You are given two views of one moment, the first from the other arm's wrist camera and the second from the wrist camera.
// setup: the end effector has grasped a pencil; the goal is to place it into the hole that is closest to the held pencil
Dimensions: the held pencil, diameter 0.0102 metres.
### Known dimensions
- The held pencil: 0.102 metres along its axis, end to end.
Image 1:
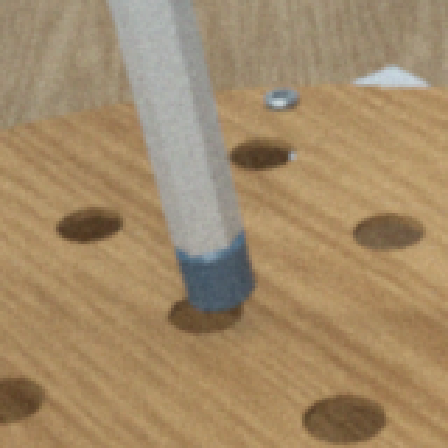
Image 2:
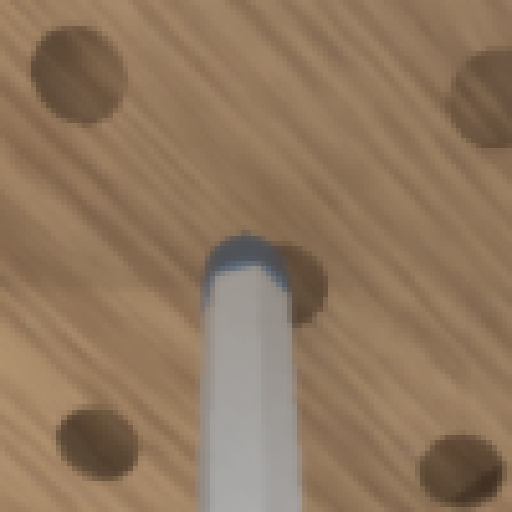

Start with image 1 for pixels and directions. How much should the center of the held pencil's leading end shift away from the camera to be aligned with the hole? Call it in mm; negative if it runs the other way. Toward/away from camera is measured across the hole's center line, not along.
5

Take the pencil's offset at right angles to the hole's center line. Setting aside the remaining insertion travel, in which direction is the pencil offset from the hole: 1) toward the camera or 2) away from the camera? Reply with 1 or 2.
1

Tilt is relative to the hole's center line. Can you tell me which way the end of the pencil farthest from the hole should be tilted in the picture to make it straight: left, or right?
Right

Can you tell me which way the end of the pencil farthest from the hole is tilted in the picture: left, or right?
Left

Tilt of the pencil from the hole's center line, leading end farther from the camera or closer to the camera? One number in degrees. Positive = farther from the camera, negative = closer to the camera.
0.0

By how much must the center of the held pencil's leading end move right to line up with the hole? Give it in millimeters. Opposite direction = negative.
-3

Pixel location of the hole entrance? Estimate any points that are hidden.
[205, 312]

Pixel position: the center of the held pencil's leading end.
[222, 296]

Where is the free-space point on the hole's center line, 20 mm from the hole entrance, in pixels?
[195, 192]

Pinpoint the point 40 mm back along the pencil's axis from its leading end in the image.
[158, 35]

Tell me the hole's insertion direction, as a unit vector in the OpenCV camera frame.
[0.12, 0.72, 0.68]

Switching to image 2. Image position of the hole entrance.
[281, 286]

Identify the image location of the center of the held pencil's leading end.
[245, 272]

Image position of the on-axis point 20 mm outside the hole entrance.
[261, 359]

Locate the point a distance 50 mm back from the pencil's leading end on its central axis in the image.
[247, 471]

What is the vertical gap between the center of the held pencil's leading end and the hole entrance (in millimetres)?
6 mm

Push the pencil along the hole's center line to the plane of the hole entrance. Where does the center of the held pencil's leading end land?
[251, 252]

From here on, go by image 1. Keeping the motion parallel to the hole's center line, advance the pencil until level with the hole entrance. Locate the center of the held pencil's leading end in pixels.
[225, 329]

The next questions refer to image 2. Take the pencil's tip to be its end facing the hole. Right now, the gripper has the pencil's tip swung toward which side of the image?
Left
